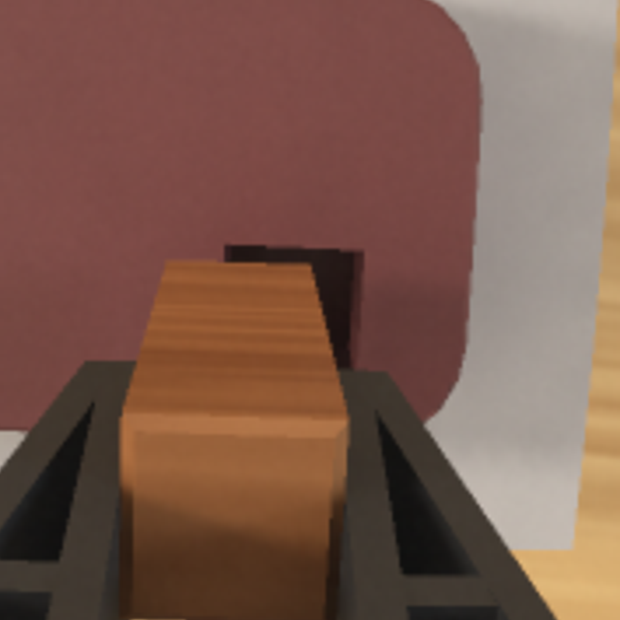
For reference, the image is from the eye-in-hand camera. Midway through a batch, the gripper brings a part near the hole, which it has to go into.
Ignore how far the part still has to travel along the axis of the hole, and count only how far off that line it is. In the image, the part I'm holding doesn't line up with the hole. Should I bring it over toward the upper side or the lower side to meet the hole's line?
lower
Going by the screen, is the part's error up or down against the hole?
The error is up on the screen.
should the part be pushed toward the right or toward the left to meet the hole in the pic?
toward the right
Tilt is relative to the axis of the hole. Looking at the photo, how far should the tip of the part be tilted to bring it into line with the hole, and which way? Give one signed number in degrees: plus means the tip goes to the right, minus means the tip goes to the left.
2°
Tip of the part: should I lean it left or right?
Right.
